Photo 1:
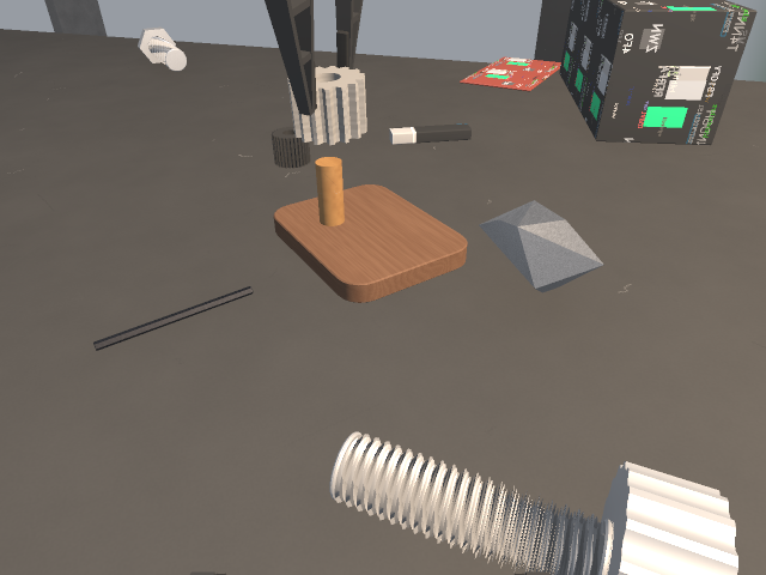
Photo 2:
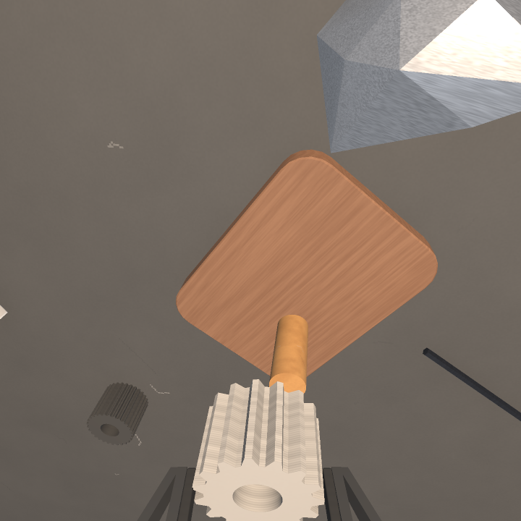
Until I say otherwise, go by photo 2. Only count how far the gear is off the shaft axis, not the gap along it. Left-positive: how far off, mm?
6 mm
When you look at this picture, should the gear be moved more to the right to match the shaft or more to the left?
right
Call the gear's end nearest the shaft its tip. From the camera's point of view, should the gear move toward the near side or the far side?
Toward the near side.
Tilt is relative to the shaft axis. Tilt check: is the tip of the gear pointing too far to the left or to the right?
left
